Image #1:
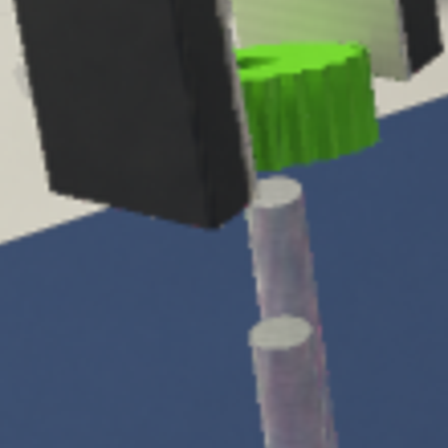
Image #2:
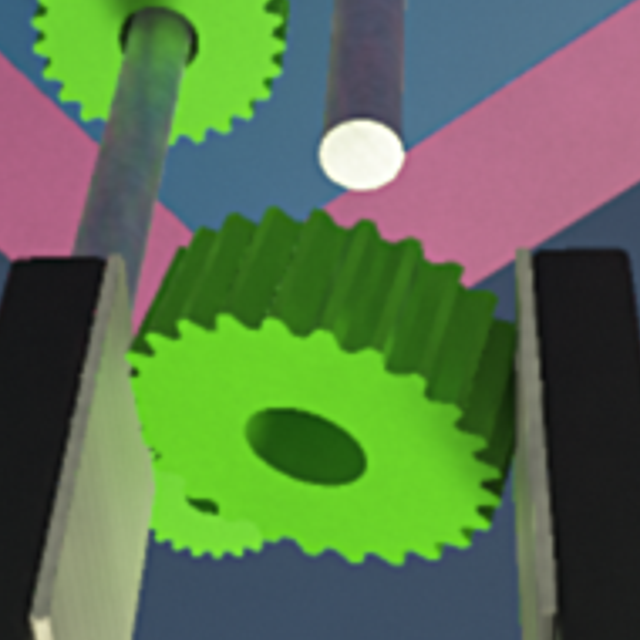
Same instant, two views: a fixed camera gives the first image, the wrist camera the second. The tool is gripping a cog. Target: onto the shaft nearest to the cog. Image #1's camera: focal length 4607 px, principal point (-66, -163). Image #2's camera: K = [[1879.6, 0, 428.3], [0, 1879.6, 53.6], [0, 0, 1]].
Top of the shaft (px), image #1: (280, 332)
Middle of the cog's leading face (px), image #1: (250, 153)
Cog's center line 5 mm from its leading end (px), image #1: (243, 101)
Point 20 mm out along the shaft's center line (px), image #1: (255, 151)
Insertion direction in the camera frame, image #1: [0.15, 0.90, 0.41]
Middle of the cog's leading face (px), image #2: (347, 338)
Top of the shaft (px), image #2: (361, 155)
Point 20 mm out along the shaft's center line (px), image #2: (351, 333)
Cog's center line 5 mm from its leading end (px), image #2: (323, 400)
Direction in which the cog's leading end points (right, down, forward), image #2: [0.27, -0.67, 0.69]
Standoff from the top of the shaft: 19 mm
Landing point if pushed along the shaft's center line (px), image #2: (356, 165)
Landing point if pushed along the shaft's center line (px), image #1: (275, 328)
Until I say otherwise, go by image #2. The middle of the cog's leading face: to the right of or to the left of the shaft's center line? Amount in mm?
0 mm
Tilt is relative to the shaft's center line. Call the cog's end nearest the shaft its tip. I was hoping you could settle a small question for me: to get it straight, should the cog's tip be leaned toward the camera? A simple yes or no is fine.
No
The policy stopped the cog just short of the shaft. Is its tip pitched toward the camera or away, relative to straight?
Its tip is pitched toward the camera.
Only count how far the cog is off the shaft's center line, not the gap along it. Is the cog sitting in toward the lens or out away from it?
out
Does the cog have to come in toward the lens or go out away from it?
in
